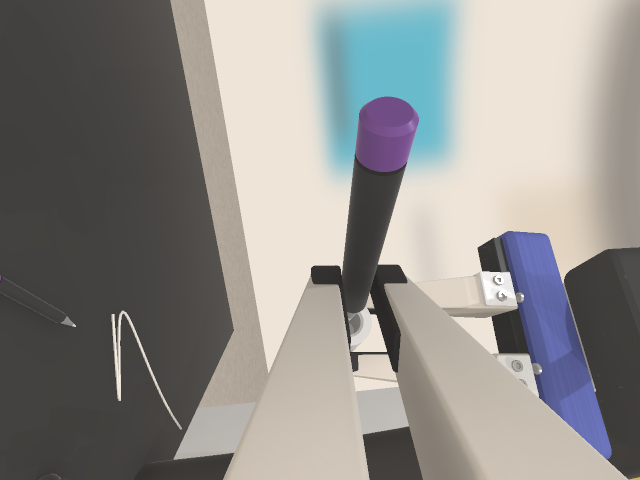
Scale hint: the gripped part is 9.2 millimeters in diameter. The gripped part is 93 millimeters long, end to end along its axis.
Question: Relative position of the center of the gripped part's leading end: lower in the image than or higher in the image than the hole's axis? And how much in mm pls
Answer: 0.0 mm
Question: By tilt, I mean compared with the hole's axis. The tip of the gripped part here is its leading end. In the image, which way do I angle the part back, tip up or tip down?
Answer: Tip up
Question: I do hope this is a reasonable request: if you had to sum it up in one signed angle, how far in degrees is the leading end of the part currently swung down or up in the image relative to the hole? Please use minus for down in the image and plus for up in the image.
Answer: -10°
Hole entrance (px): (348, 321)
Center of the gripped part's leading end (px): (349, 319)
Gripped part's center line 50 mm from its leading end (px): (361, 253)
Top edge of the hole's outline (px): (347, 308)
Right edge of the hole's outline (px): (360, 321)
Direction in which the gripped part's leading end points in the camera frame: [0.01, 0.54, 0.84]
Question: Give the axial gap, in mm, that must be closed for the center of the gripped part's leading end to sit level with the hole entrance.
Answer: Can't tell exactly from nearly end-on: roughly 0 to 10 mm. A side view would help.
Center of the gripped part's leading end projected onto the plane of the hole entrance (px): (348, 321)
